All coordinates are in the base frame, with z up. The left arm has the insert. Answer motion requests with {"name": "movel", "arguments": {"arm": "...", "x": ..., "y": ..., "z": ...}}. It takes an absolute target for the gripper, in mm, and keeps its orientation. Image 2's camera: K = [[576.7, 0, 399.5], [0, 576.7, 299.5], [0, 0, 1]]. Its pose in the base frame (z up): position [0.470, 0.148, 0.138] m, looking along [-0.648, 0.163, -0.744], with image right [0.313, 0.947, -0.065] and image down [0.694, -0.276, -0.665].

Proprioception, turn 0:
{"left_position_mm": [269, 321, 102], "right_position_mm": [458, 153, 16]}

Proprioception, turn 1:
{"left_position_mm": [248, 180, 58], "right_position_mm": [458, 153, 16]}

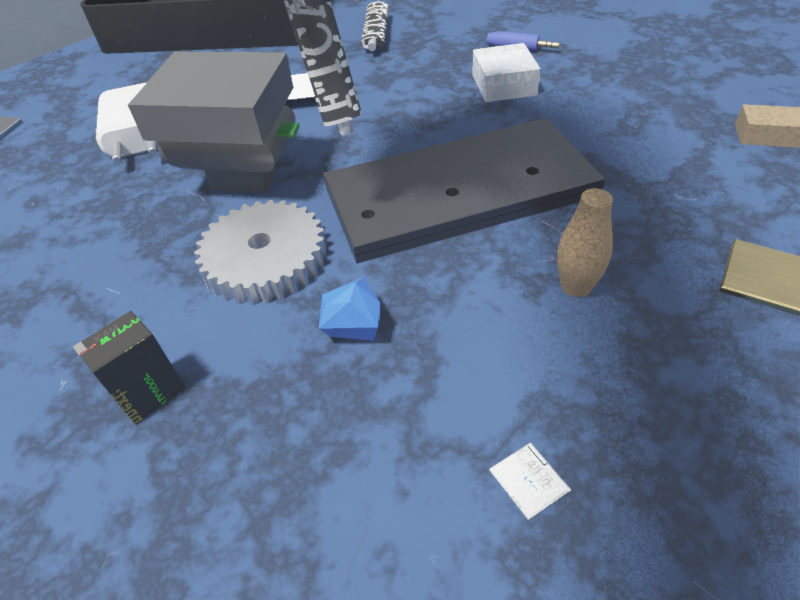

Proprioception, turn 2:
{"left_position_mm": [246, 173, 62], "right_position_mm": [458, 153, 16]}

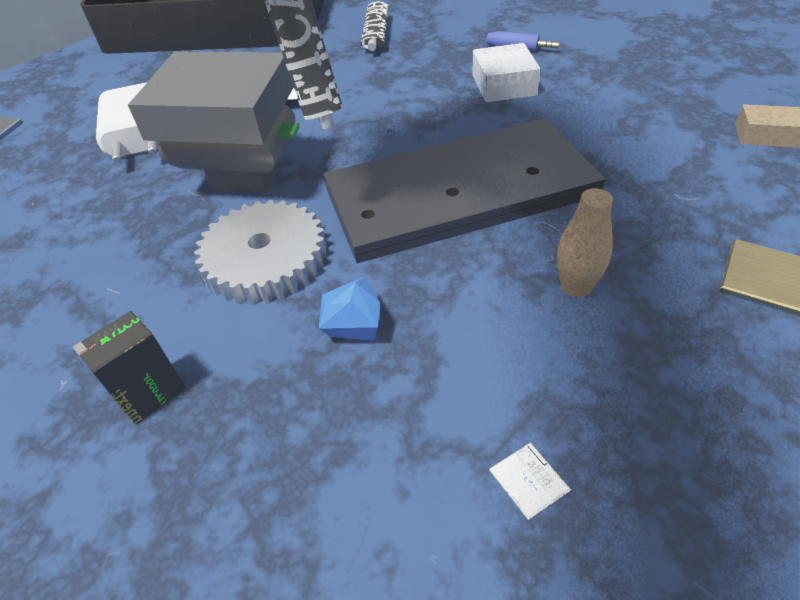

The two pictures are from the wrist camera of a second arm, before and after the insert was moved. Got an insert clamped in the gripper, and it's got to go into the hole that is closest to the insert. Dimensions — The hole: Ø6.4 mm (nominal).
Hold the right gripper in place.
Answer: {"name": "movel", "arguments": {"arm": "right", "x": 458, "y": 153, "z": 16}}

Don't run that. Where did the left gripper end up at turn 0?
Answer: [269, 321, 102]
